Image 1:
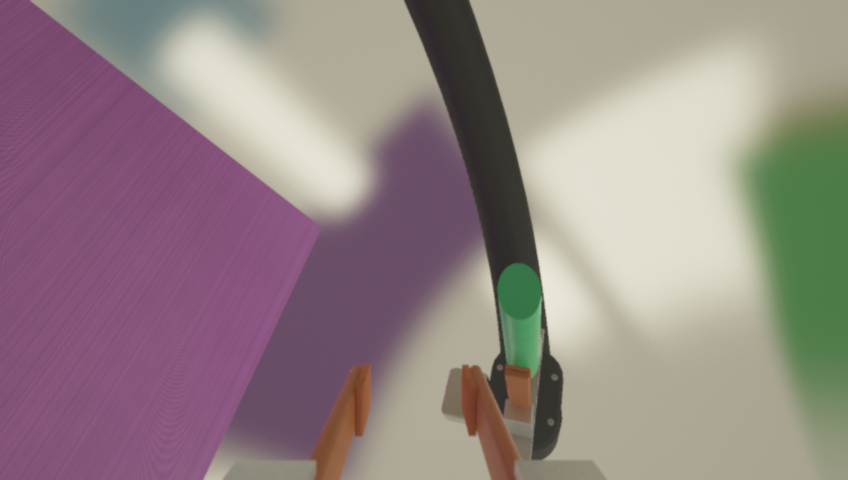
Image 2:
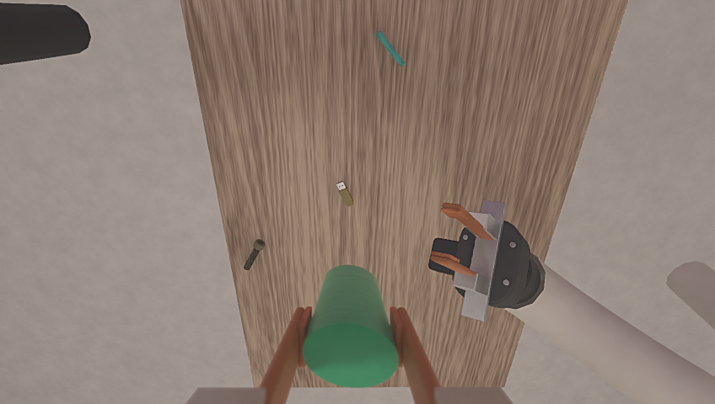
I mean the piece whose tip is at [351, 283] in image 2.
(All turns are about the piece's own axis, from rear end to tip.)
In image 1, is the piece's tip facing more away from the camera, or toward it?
toward
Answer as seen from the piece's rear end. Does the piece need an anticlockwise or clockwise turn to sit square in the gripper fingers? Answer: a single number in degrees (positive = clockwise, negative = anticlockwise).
-10.2
